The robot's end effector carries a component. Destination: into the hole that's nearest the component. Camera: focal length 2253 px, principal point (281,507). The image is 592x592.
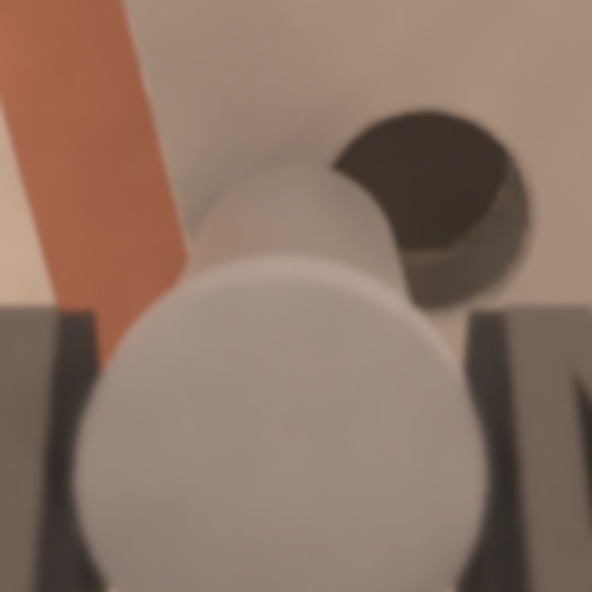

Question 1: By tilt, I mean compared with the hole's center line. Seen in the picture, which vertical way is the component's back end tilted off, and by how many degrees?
Up, 8°
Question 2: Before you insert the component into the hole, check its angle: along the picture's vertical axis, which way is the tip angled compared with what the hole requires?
Down
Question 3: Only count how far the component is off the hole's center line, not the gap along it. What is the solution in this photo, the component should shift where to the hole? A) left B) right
B
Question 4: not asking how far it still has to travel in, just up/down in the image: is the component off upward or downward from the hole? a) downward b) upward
a
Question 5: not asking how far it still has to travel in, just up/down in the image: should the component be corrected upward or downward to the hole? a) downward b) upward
b
